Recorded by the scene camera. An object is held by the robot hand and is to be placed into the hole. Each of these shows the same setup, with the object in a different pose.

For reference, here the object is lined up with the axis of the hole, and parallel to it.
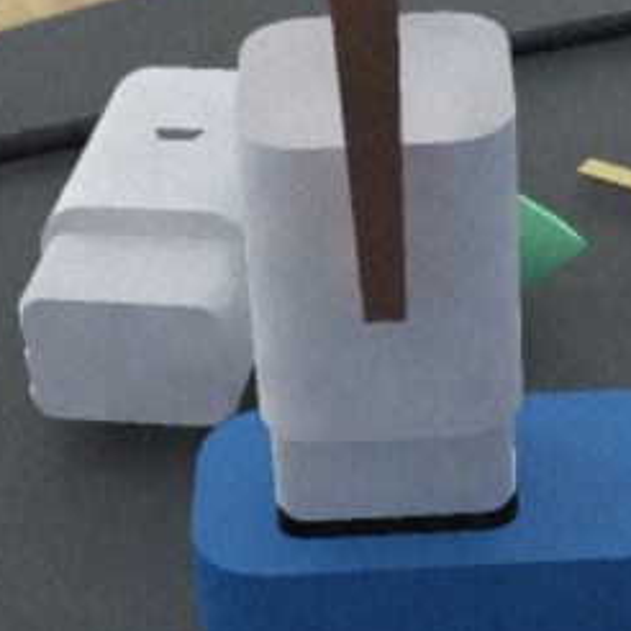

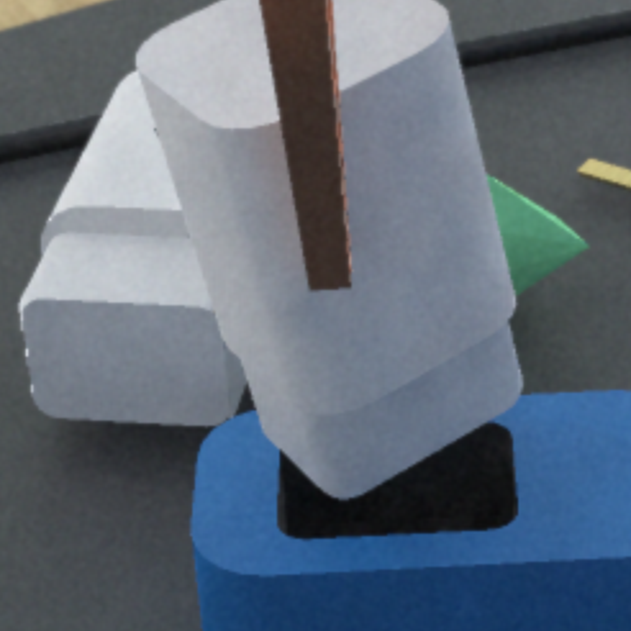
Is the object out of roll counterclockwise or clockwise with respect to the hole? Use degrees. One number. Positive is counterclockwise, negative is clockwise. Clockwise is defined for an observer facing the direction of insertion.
30

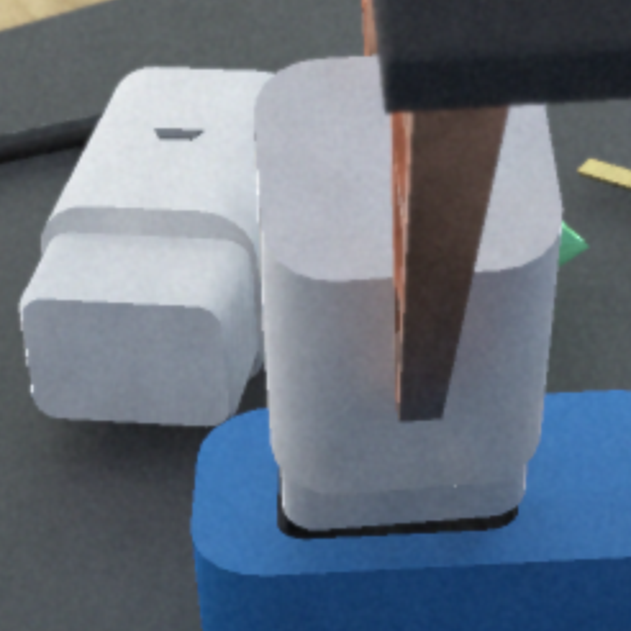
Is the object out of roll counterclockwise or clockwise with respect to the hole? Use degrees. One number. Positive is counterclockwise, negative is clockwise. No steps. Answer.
4
